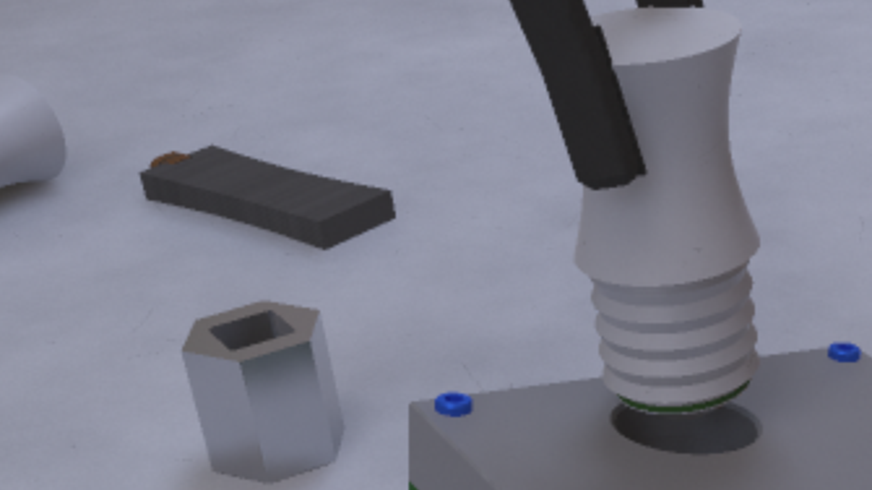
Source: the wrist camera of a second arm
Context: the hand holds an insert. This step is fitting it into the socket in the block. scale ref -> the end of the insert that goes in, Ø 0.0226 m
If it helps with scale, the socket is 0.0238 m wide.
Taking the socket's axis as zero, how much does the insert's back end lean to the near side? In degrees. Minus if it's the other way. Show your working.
If it were straight, the insert would be seen about 67° from end-on
It's seen about 63° from end-on
Its back end leans 67 - 63 = 4° to the near side, so its tip points to the far side
Final answer: 4
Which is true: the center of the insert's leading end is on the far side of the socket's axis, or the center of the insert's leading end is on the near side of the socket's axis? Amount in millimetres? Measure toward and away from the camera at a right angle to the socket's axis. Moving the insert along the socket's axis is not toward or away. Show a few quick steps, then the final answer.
Tip at (685, 407), socket at (686, 422)
Gap along the axis ≈ 1.0 mm
Pushed straight in, it lands at (685, 412)
Its miss has a component of 9.8 px to the far side
Scale that way ≈ 2.36 px/mm
Offset = 9.8 / 2.36 = 4.2 mm
Final answer: 4.2 mm to the far side
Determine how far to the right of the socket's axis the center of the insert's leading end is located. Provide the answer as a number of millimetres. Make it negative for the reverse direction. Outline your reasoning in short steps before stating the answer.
Tip at (685, 407), socket at (686, 422)
Gap along the axis ≈ 1.0 mm
Pushed straight in, it lands at (685, 412)
Its miss has a component of 2.1 px left
Scale that way ≈ 6.01 px/mm
Offset = 2.1 / 6.01 = 0.3 mm
Final answer: -0.3
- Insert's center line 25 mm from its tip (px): (669, 267)
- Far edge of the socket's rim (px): (688, 395)
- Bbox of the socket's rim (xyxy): [615, 394, 757, 452]
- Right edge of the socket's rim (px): (758, 428)
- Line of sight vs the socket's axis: 67 degrees
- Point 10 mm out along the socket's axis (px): (691, 365)
